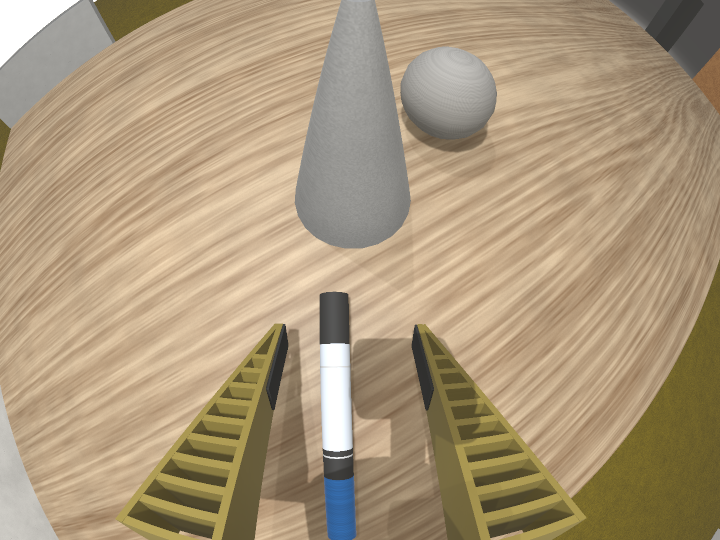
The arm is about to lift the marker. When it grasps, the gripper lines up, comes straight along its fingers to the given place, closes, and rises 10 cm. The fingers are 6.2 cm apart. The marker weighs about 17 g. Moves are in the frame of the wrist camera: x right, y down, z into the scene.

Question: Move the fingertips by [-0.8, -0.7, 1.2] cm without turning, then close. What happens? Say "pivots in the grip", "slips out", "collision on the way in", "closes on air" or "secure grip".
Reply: secure grip

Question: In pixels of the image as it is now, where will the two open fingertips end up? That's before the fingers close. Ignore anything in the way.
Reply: [278, 316] and [395, 317]

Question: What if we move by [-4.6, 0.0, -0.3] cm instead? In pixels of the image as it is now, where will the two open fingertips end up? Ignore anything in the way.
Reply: [202, 331] and [319, 337]

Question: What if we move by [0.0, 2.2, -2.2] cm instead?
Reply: [278, 392] and [419, 393]
